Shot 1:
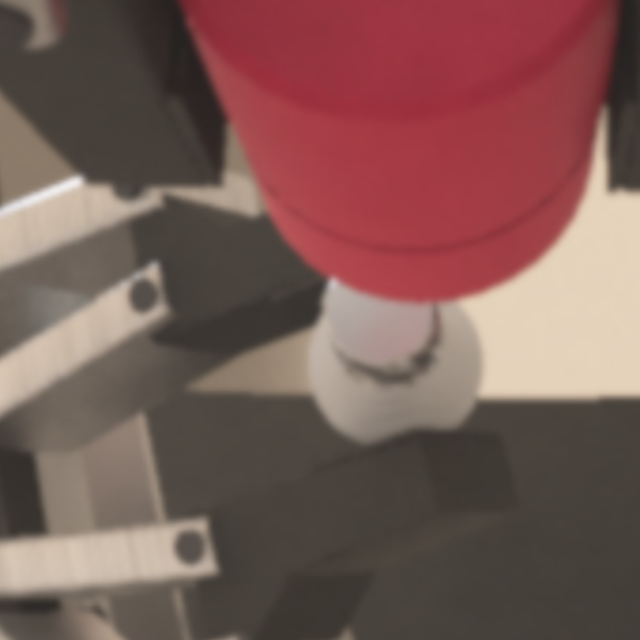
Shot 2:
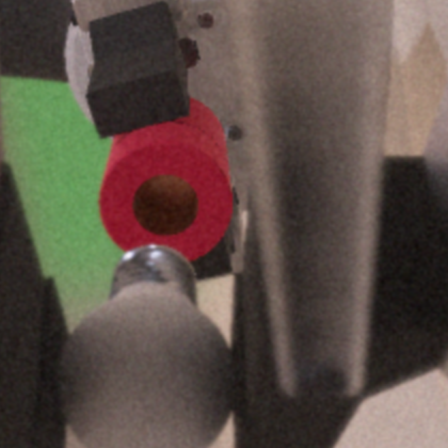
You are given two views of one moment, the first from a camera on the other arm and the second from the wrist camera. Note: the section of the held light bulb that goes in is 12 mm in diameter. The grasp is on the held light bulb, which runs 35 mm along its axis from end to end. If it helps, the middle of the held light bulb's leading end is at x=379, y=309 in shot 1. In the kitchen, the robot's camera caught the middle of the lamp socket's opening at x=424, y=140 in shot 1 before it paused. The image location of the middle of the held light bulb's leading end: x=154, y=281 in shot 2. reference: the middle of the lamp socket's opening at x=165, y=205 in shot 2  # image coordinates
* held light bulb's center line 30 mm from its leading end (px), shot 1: x=398, y=372
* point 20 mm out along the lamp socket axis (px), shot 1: x=434, y=223
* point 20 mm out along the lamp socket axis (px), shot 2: x=162, y=250
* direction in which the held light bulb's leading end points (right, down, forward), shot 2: [-0.02, -0.51, 0.86]
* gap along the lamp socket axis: 44.4 mm
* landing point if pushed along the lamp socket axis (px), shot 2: x=163, y=172
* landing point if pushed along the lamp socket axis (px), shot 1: x=336, y=156
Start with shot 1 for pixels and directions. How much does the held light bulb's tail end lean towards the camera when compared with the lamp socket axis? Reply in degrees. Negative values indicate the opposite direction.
0
